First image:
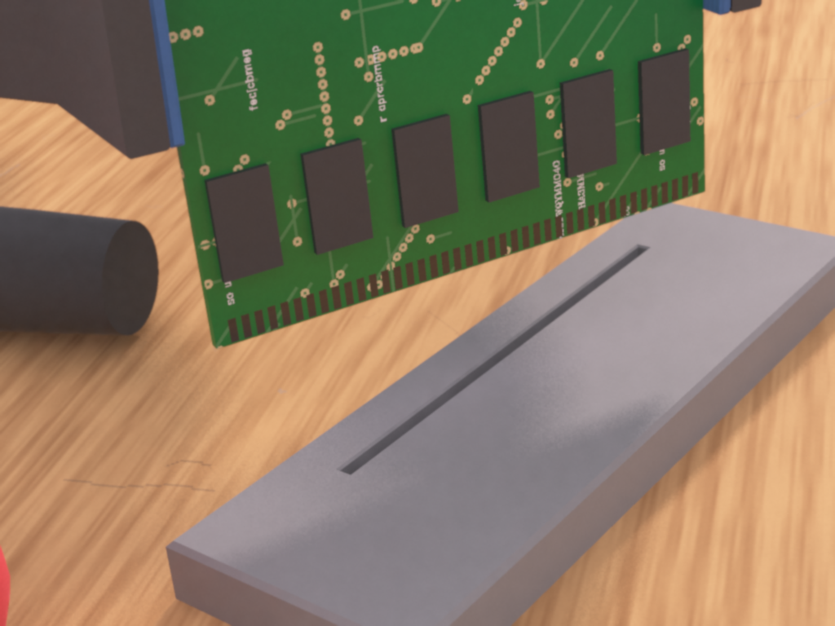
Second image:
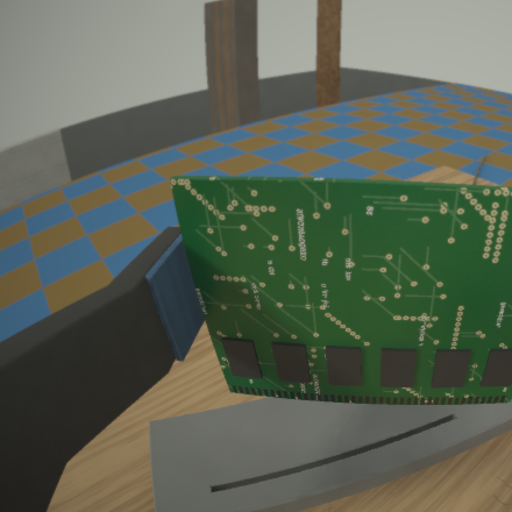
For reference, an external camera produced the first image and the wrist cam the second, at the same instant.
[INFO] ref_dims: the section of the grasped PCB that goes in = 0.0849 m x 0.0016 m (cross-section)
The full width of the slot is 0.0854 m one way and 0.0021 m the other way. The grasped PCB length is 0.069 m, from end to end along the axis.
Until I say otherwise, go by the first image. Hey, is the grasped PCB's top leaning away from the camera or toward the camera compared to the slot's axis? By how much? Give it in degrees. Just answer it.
1 deg away
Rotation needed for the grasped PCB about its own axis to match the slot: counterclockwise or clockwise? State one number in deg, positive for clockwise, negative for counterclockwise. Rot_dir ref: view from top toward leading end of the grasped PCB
-24
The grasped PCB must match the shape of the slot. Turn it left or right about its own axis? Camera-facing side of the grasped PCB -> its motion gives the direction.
Right
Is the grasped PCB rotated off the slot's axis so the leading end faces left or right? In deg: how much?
1 deg right
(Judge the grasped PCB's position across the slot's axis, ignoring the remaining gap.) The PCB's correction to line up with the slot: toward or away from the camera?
Away
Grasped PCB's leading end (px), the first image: (476, 263)
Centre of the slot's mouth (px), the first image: (511, 345)
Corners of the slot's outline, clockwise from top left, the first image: (346, 463), (633, 248), (643, 250), (357, 467)
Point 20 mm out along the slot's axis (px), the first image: (505, 234)
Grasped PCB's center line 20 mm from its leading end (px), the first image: (465, 139)
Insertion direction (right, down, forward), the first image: [0.08, 0.88, 0.46]
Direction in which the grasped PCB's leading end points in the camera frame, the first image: [0.10, 0.89, 0.45]
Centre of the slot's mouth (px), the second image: (338, 456)
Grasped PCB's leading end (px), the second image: (369, 402)
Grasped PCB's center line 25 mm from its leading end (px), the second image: (368, 344)
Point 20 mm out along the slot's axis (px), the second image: (333, 423)
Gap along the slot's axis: 20.8 mm
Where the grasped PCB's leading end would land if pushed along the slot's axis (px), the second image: (370, 438)
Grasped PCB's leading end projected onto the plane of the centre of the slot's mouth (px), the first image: (484, 382)
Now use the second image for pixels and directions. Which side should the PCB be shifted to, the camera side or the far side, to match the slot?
The camera side, 6.5 mm.
